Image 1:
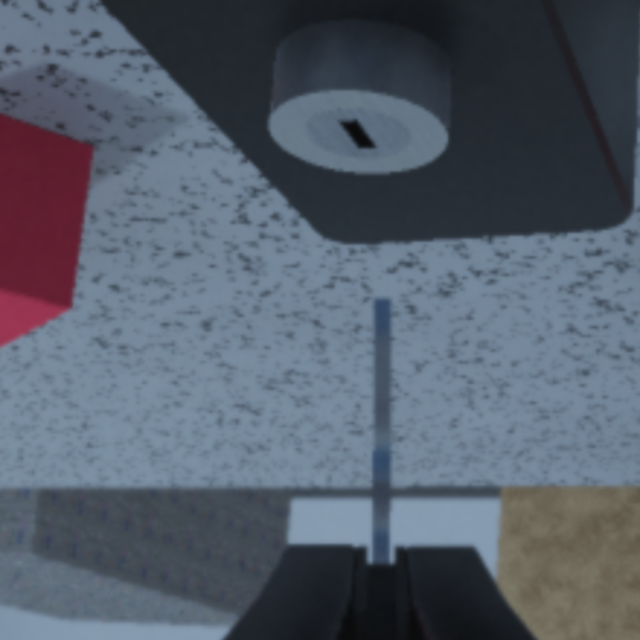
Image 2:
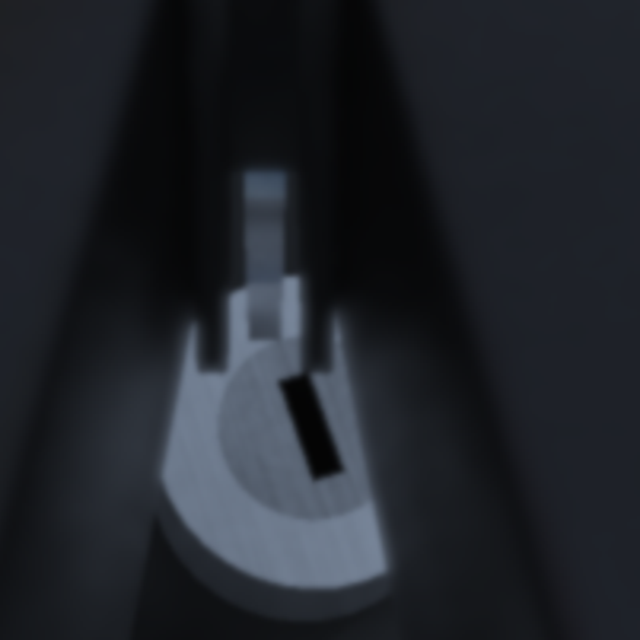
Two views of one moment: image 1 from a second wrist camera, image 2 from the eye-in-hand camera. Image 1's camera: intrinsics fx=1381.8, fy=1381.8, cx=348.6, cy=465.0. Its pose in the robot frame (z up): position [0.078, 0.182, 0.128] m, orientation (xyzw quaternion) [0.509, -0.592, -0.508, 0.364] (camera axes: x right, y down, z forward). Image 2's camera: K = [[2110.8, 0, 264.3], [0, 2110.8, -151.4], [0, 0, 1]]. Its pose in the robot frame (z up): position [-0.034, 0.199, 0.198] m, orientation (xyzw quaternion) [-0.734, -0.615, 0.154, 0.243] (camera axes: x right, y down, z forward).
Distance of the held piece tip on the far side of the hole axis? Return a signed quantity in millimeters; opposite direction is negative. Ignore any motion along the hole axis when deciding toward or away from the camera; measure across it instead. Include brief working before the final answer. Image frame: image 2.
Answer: Image 2: tip at x=264, y=323, hole at x=310, y=425
Image 1: tip at x=383, y=300, hole at x=358, y=134
Let g be the gap along the axis, d the offset away from image 2's camera, and s the offset to the right in image 2
s ≈ -4.6 mm
In image 2 it looks 5.1 mm out along the axis: 0.32 g + 0.95 d + 0.04 s = 5.1
In image 1 it looks 19.3 mm out along the axis: 0.9 g + 0.43 d - 0.08 s = 19.3
Solving: g = 21.9 mm, d = -1.8 mm
So: -1.8
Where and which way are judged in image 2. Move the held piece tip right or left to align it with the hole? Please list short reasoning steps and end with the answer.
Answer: Tip at x=264, y=323, hole at x=310, y=425
Gap along the axis ≈ 22.0 mm
Pushed straight in, it lands at x=242, y=433
Its miss has a component of 64.7 px left
Scale that way ≈ 14.01 px/mm
Offset = 64.7 / 14.01 = 4.6 mm
So: right
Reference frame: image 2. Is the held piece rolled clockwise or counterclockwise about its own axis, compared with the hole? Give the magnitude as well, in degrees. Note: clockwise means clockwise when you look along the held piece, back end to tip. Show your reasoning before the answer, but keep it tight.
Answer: Across its tip, its midline runs from x=247, y=323 to x=281, y=323
Matched to the hole, that would run from x=248, y=328 to x=280, y=318
So it's rolled about 19° clockwise
So: clockwise, 19 degrees
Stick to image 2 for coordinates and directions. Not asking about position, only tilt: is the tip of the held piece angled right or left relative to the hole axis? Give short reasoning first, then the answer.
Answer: Tip at x=264, y=323
30 mm back along its center line: x=264, y=74
If it were straight, that would be at x=307, y=112
The difference has a component of 51.6 px left
At about 19.57 px/mm, that's 51.6 / 19.57 = 2.6 mm
Its back end leans asin(2.6 / 30) = 5° that way, so its tip points right
So: right
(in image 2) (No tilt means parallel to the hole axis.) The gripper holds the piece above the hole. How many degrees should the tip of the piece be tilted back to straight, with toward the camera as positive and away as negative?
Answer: -3°
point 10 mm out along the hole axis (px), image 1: x=351, y=208
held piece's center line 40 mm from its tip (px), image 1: x=380, y=630
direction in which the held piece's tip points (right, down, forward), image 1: [0.01, -0.99, 0.15]
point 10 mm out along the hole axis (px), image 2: x=324, y=379
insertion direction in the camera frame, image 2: [-0.07, 0.55, 0.83]
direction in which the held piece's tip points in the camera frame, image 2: [0.00, 0.61, 0.80]
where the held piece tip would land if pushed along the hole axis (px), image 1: x=397, y=134
